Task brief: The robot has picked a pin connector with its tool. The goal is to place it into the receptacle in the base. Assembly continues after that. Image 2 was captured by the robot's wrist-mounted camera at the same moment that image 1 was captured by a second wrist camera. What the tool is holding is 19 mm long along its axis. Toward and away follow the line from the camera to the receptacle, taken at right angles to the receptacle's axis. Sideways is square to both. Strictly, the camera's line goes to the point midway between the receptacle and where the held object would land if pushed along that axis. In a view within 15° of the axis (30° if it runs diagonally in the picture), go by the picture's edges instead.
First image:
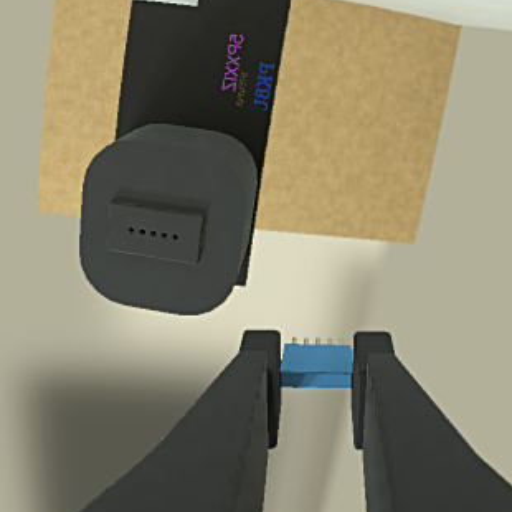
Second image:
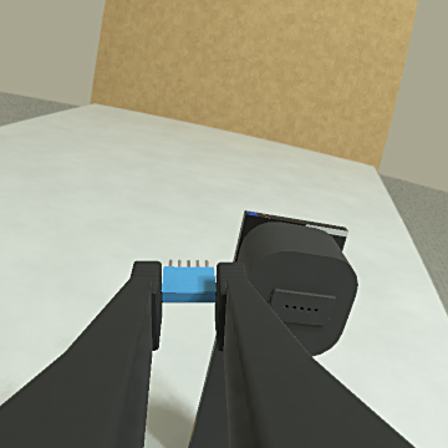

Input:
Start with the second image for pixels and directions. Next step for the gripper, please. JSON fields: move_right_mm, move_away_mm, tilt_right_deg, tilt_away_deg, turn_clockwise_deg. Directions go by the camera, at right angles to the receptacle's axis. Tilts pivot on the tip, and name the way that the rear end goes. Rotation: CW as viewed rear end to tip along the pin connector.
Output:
{"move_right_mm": 30.5, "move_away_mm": 29.1, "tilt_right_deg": 0, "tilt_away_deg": -3, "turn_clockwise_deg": 9}
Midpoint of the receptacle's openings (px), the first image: (153, 233)
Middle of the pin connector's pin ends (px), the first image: (318, 339)
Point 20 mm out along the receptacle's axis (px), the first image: (128, 265)
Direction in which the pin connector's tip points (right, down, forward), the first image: [0.00, -0.30, 0.95]
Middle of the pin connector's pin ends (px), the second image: (188, 261)
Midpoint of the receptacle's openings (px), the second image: (301, 308)
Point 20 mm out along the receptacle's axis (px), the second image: (314, 344)
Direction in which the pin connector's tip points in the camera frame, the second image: [-0.02, -0.39, 0.92]
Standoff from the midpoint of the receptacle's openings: 8 mm
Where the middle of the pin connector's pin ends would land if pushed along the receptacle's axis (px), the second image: (188, 249)
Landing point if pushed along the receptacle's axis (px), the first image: (318, 323)

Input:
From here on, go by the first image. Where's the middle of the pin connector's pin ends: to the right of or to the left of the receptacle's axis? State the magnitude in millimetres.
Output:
41 mm right

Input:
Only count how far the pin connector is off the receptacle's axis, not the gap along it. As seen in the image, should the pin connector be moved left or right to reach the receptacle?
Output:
Left
